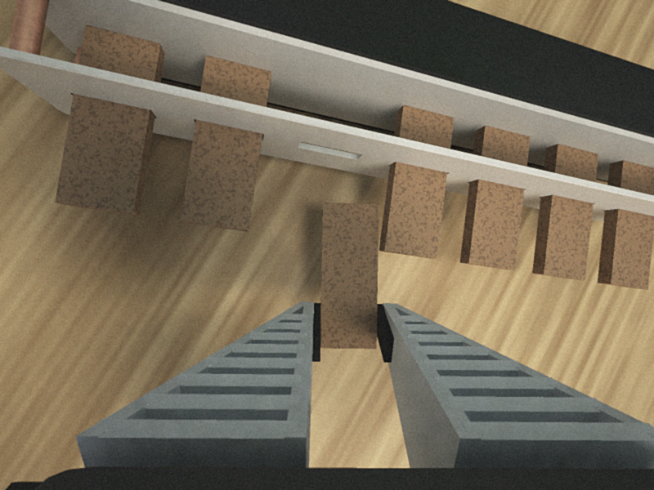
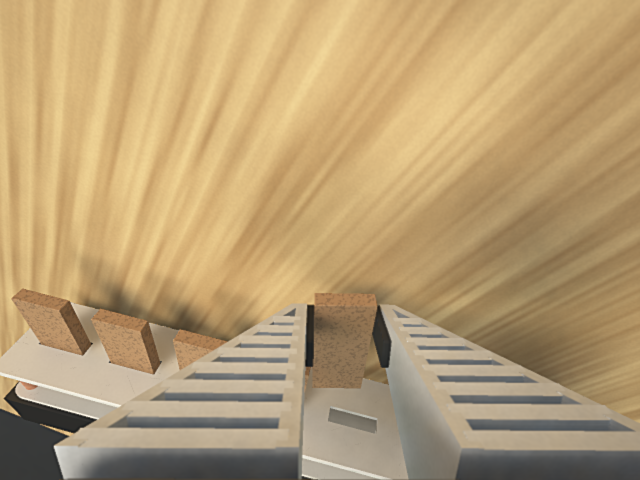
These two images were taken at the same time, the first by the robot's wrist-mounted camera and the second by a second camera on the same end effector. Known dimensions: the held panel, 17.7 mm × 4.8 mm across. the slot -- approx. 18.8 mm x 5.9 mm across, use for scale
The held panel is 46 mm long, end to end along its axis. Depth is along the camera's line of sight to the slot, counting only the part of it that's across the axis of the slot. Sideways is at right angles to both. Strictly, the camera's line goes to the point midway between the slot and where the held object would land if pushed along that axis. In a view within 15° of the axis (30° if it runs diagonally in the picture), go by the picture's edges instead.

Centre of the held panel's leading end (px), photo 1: [350, 204]
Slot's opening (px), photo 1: [330, 151]
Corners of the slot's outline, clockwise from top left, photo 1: [301, 141], [362, 154], [356, 159], [298, 147]
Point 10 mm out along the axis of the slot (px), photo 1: [325, 183]
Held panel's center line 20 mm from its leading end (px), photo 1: [349, 266]
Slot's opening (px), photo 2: [353, 419]
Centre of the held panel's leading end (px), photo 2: [336, 382]
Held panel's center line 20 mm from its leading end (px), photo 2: [339, 351]
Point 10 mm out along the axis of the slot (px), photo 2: [358, 408]
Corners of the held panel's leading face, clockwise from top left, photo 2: [312, 375], [359, 376], [360, 388], [312, 388]
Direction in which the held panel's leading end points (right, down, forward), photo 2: [-0.03, 0.77, 0.64]
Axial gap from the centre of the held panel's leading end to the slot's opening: 0.014 m
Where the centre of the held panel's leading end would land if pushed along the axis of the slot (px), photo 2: [330, 399]
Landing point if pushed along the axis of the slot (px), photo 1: [356, 162]
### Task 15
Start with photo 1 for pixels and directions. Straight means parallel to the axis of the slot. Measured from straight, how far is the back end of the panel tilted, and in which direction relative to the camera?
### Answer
2°, away from the camera
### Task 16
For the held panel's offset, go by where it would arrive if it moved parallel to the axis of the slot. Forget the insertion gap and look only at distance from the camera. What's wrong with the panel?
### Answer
Too far from the camera.
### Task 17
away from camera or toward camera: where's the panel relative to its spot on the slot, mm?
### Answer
away from camera, 8 mm
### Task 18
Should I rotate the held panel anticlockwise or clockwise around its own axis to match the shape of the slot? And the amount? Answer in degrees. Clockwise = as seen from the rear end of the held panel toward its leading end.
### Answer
11° clockwise
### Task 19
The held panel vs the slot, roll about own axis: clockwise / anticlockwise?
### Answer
Anticlockwise
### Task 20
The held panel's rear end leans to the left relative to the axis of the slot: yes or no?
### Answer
No
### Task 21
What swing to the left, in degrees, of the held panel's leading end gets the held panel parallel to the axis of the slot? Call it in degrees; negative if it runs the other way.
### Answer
-7
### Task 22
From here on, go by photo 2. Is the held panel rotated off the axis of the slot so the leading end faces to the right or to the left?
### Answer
Right
